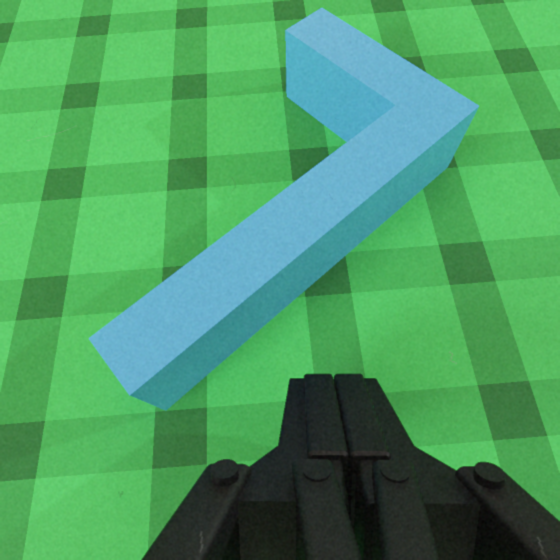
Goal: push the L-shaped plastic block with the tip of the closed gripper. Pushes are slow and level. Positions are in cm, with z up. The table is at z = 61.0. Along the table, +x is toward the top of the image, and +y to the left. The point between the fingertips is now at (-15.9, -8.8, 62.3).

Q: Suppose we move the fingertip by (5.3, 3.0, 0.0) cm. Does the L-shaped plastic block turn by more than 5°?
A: Yes.

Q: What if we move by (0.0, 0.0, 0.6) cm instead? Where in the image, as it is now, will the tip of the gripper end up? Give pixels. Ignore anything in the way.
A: (334, 407)
